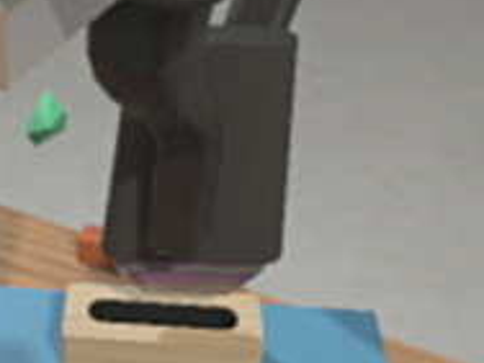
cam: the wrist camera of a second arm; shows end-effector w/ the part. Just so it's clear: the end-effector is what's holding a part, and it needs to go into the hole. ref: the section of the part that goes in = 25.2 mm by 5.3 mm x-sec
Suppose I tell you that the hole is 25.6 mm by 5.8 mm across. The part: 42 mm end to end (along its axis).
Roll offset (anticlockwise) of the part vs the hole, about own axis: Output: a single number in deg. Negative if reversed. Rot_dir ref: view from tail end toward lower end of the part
+3.0

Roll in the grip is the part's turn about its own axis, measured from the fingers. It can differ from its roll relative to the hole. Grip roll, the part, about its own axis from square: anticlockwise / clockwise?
anticlockwise

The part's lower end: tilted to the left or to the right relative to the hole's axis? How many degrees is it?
right, 1.2 deg

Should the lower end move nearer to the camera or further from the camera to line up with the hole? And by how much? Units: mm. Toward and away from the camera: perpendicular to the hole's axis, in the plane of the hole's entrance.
nearer, 1 mm

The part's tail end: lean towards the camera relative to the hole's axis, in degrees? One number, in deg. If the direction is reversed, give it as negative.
-3.5

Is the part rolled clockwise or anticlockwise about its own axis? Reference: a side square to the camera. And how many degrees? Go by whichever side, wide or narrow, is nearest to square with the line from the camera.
anticlockwise, 7.8 deg

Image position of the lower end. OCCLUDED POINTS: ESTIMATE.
[186, 289]

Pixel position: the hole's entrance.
[163, 314]

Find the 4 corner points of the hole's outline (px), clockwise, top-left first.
[92, 299], [234, 308], [236, 329], [90, 320]

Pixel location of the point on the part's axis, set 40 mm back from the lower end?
[213, 51]

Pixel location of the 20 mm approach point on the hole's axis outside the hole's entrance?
[174, 216]

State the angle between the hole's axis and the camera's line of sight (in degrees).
51.0 deg

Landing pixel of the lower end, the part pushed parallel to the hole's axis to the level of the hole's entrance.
[183, 313]

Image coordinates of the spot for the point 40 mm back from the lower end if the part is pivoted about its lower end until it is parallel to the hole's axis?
[218, 58]

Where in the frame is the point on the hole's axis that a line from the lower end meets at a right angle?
[166, 290]
